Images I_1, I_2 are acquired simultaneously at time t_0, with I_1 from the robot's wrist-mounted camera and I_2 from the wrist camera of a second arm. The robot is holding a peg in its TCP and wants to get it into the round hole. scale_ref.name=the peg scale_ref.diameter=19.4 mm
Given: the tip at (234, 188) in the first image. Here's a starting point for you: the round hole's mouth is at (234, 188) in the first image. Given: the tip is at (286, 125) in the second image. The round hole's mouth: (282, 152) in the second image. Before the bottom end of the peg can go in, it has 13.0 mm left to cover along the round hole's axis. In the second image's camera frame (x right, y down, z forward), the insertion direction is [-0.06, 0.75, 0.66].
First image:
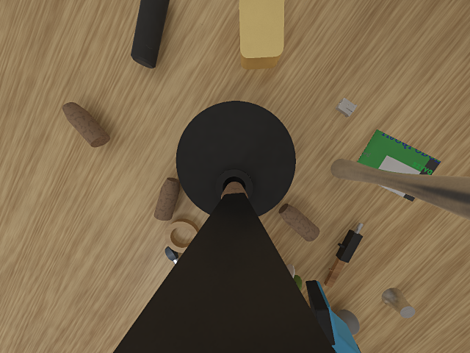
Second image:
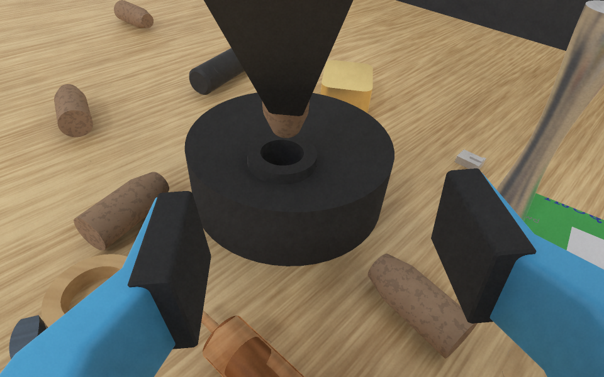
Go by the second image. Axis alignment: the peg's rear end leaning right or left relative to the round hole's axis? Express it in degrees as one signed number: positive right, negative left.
-2
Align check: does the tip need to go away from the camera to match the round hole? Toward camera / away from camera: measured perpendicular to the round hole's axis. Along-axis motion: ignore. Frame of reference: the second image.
No
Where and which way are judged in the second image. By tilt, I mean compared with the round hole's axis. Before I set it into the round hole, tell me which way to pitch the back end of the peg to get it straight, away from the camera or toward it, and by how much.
Away from the camera by 20°
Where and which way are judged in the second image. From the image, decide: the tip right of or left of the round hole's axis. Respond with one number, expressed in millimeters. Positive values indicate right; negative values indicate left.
+1.4
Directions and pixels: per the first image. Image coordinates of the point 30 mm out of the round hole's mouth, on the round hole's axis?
(232, 198)
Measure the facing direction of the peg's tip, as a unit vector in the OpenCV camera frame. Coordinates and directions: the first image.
[0.00, -0.50, 0.86]
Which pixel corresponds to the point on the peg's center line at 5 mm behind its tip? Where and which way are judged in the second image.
(285, 118)
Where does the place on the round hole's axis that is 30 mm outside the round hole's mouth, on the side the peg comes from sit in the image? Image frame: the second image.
(283, 93)
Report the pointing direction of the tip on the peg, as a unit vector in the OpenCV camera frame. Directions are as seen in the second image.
[-0.03, 0.48, 0.88]
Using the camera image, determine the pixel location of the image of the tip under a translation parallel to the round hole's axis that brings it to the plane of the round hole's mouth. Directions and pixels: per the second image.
(285, 149)
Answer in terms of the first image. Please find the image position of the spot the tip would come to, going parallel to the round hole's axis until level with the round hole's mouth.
(235, 185)
